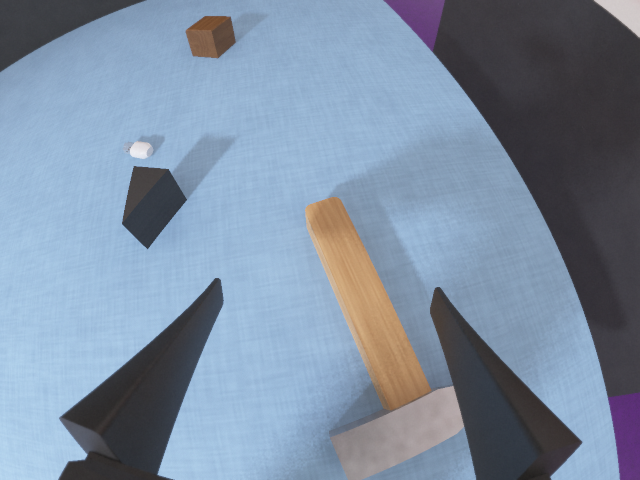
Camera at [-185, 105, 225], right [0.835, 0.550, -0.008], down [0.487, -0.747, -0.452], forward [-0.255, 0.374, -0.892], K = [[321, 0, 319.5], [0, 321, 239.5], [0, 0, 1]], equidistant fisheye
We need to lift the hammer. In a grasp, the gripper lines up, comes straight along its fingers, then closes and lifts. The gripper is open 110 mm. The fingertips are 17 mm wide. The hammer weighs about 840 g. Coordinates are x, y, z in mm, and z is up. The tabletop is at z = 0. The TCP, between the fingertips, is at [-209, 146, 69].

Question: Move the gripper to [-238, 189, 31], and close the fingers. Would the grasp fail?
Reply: Yes.

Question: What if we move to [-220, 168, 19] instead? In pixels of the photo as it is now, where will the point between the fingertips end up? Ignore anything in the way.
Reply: [330, 283]

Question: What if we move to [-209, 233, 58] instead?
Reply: [399, 191]

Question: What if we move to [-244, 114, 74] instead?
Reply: [234, 307]
